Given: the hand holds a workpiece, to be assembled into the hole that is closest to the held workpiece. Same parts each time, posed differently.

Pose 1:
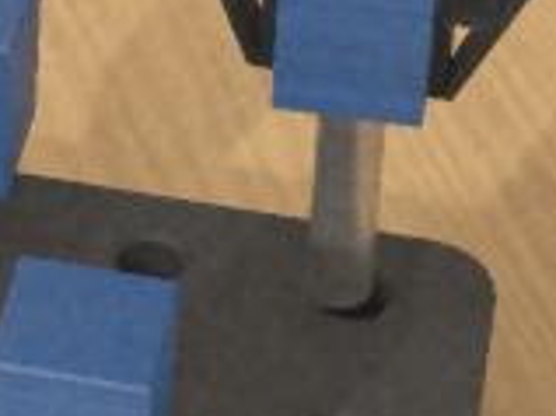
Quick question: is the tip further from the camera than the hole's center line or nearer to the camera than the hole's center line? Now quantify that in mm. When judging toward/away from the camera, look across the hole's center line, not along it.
nearer, 3.2 mm
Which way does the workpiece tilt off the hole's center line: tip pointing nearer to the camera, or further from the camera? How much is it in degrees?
nearer, 3 deg
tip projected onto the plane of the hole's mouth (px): (336, 303)

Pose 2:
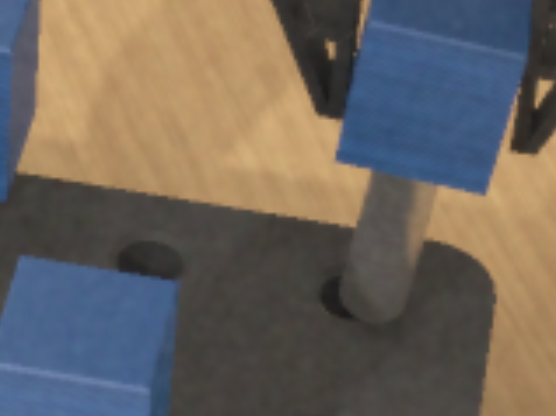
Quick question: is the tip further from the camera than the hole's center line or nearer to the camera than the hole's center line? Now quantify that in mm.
nearer, 5.5 mm
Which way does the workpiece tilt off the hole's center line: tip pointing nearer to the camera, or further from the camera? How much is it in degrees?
further, 8 deg
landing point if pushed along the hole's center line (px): (369, 318)

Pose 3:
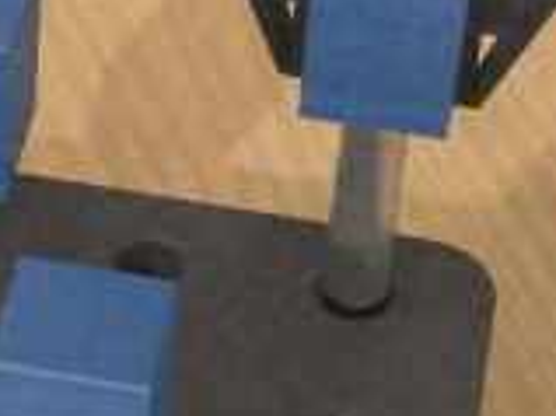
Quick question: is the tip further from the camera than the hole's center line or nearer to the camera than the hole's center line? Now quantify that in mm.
0.0 mm
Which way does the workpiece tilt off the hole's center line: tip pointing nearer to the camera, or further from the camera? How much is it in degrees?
0 deg
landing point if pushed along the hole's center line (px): (354, 291)
